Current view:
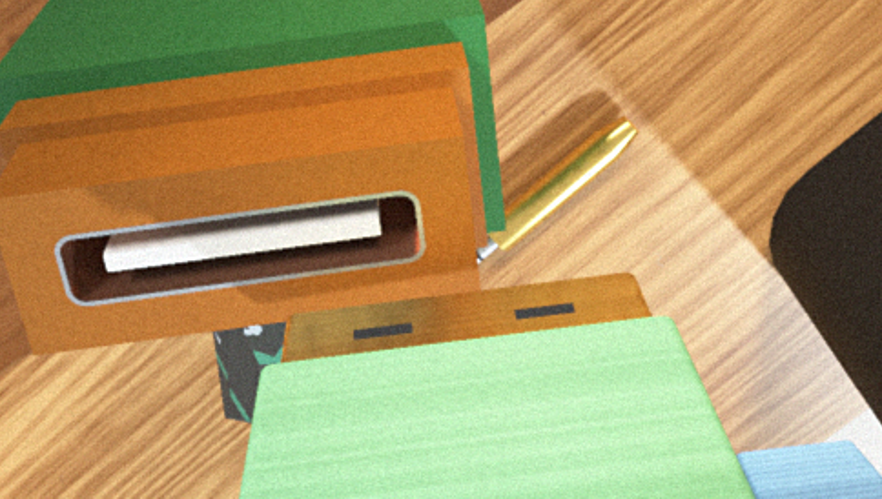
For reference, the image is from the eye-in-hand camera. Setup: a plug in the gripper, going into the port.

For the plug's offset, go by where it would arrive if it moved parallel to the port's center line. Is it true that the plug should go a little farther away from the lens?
No

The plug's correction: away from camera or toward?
Toward the camera.

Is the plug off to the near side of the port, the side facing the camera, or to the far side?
far

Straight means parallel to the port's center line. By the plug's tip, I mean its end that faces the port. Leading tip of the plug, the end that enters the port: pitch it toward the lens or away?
Toward the lens

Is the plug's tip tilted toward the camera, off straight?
No.

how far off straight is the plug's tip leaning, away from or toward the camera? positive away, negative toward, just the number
+3°

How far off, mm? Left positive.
-22.0 mm

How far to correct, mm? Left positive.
22.0 mm

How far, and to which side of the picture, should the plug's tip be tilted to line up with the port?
2° to the left
